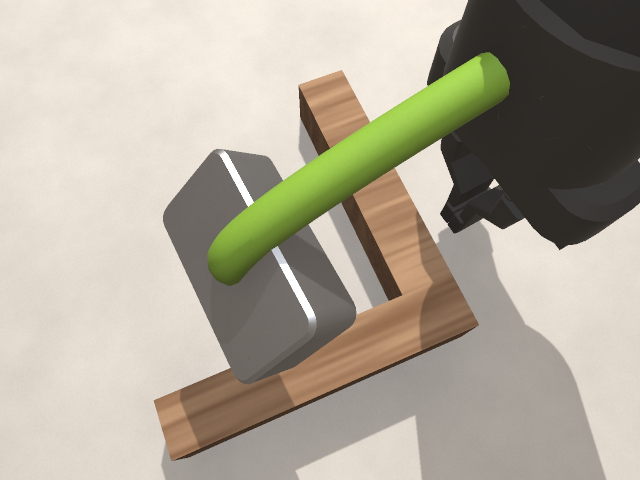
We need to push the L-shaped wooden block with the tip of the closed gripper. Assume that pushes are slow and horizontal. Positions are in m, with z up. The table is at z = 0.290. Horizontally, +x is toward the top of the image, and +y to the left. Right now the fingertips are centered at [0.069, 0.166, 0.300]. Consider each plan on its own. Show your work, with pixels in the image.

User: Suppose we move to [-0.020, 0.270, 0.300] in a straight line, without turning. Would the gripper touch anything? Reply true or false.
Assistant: Path of the gripper's tip: [465, 213] to [258, 388]
Height above the table: 0.010 m to 0.010 m
After 0.019 m, a finger hits the L-shaped wooden block at [414, 236].
Answer: true

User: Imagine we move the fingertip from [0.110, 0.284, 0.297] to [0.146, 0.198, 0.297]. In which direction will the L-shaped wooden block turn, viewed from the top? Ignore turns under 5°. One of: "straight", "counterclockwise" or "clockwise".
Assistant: Center of mass: [343, 275]
Path: [244, 147] to [395, 93]
Looking along the push, its line passes 0.092 m left of the center of mass.
Pushing on the left turns it clockwise.
Answer: clockwise

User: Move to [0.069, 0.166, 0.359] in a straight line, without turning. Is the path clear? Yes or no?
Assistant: Path of the gripper's tip: [465, 213] to [505, 155]
Height above the table: 0.010 m to 0.069 m
Nothing is in the way.
Answer: Yes

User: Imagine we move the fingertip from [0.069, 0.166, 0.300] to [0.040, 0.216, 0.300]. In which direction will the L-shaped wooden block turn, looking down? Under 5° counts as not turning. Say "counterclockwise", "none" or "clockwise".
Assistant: Center of mass: [343, 275]
Path: [465, 213] to [372, 265]
Looking along the push, its line passes 0.001 m left of the center of mass.
That leaves almost no lever to turn it.
Answer: none

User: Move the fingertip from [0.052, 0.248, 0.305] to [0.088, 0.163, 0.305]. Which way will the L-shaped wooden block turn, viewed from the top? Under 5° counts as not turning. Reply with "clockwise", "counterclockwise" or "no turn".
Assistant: Center of mass: [343, 275]
Path: [307, 238] to [468, 175]
Looking along the push, its line passes 0.025 m left of the center of mass.
Pushing on the left turns it clockwise.
Answer: clockwise
